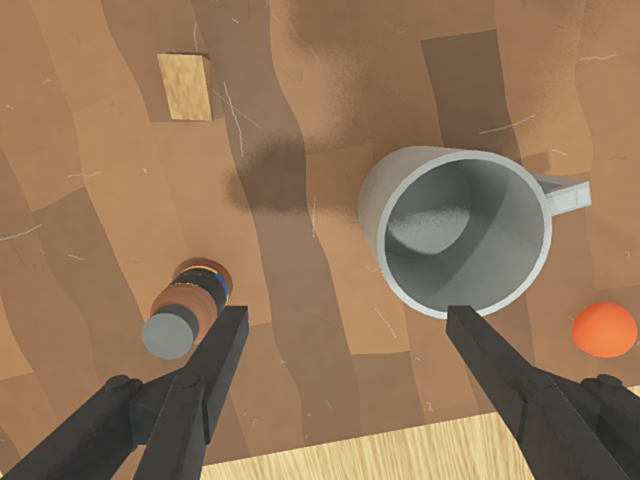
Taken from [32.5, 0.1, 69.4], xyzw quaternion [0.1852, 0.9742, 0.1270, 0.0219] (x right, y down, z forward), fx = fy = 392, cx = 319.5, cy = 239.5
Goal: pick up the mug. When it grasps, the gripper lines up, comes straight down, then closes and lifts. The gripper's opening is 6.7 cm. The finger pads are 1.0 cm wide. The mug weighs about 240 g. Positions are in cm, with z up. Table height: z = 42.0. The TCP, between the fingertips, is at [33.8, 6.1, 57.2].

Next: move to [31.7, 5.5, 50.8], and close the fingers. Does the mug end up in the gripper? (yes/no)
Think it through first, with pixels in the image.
Open fingertips: [305, 236] and [442, 236]
Their height above the table: 8.8 cm
Way in: clear.
The fingers overlap it by 0.6 cm from their tips.
Width at the pads: 0.3 cm
Once gripped, the pads press on it head-on.
Weight: about 240 g
Center of mass: [441, 214], 4.5 cm horizontally from the middle of where it's gripped
The pads can hold that.
Answer: yes

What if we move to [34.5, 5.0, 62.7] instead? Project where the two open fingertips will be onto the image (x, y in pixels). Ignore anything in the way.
[143, 413] and [480, 413]

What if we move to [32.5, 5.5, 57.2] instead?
[274, 292] and [476, 291]

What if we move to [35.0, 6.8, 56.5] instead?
[229, 337] and [414, 337]

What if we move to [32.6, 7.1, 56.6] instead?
[291, 325] and [479, 325]

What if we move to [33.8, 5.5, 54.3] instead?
[253, 273] and [418, 273]

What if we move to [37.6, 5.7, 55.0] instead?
[165, 320] and [333, 320]

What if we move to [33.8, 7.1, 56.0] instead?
[265, 328] and [444, 327]
